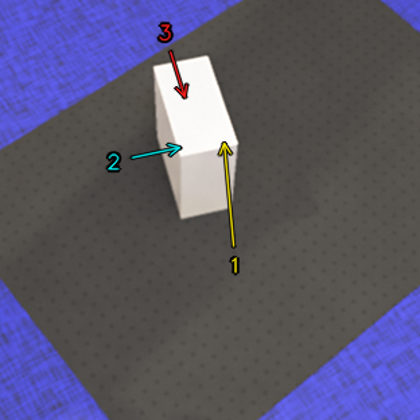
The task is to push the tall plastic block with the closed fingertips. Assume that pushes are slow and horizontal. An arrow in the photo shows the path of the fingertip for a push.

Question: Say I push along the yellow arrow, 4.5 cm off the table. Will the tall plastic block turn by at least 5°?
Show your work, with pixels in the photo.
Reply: The push goes from [233, 246] to [224, 143].
In the photo, it goes mostly up.
The center of mass is at [193, 139]. Projected to the push's height, it's at [194, 129].
The push's line passes right of the center of mass.
Pushing up, right of the center of mass, turns it counterclockwise.
Answer: Yes
